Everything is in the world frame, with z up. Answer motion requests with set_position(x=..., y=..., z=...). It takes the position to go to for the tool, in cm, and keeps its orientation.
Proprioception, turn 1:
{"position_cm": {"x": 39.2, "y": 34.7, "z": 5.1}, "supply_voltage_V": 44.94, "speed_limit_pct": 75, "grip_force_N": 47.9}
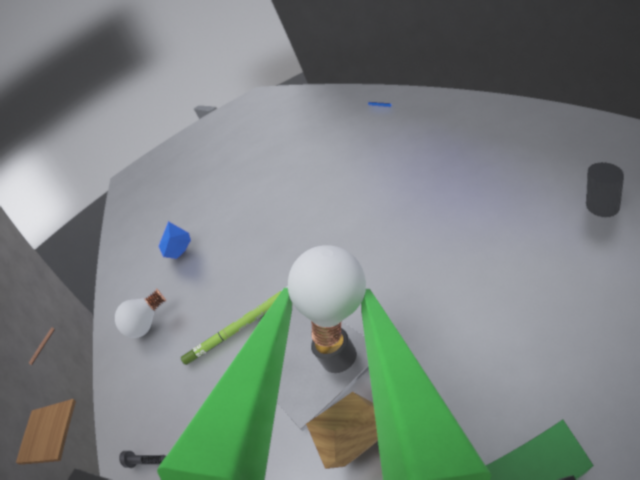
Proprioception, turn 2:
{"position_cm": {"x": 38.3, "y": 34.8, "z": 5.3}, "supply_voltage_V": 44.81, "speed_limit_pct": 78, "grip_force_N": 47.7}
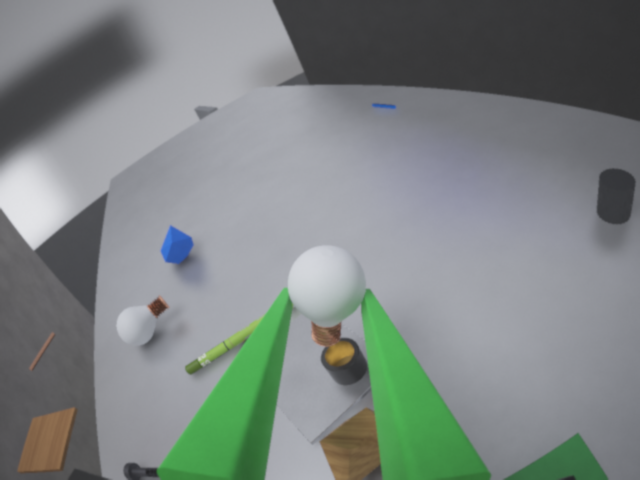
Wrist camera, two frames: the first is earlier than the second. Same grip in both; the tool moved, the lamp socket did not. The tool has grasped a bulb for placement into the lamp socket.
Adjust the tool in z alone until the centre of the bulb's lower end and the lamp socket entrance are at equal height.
set_position(x=38.3, y=34.8, z=3.9)

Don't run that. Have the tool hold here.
set_position(x=38.3, y=34.8, z=5.3)

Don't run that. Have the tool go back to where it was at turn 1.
set_position(x=39.2, y=34.7, z=5.1)

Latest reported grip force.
47.7 N
